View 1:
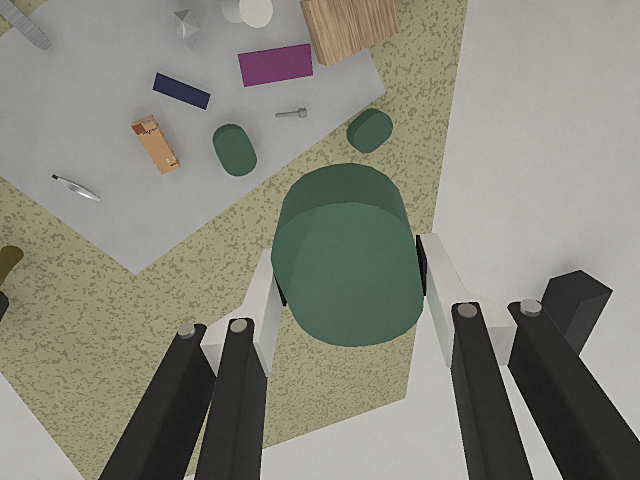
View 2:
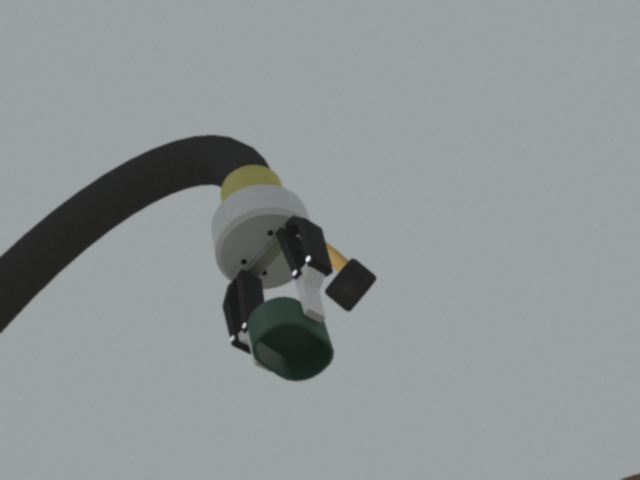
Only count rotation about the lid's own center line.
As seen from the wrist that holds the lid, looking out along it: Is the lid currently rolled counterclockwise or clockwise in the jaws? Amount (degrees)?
Counterclockwise, 7 degrees

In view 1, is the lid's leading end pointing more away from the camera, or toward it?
Away
